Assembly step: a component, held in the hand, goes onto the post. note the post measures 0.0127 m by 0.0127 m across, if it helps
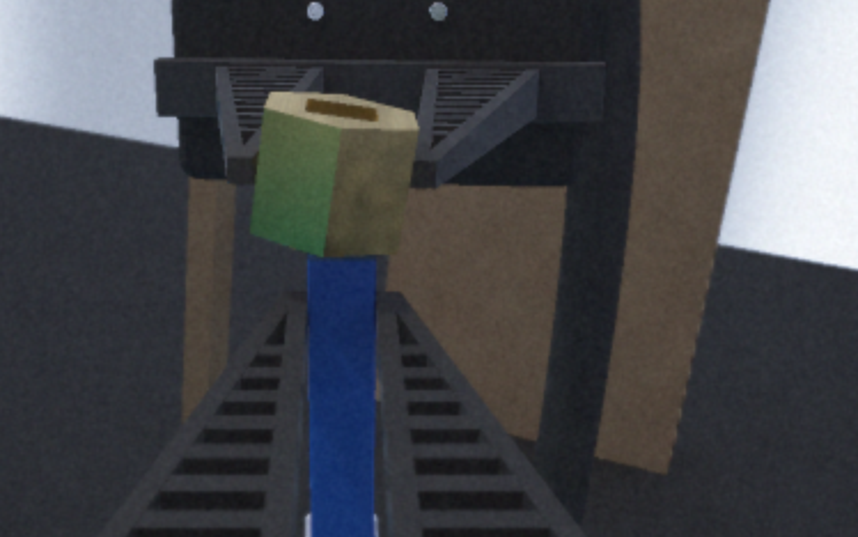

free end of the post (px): (341, 250)
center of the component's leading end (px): (324, 231)
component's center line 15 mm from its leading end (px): (335, 154)
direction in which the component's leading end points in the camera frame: [-0.14, 0.92, 0.36]
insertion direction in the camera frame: [0.00, 0.94, 0.33]
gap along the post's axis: 3.3 mm
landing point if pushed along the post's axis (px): (324, 248)
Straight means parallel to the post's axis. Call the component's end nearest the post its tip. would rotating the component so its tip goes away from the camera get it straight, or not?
no
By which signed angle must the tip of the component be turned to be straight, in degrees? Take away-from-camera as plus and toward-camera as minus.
-2°
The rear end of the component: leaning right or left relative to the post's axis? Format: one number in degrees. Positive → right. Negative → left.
8
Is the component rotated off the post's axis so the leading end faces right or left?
left
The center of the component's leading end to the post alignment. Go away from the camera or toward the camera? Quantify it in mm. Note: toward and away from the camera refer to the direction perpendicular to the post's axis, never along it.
1.4 mm toward
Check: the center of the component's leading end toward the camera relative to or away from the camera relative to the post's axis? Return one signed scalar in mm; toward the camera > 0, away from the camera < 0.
-1.4
